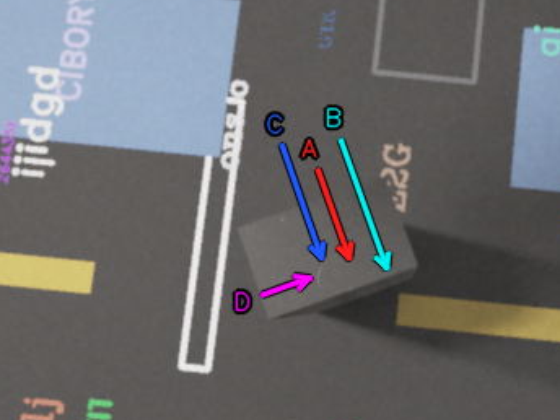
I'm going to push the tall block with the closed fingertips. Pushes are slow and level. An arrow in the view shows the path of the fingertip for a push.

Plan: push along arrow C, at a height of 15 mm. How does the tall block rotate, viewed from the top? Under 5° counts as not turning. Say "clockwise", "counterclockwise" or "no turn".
counterclockwise
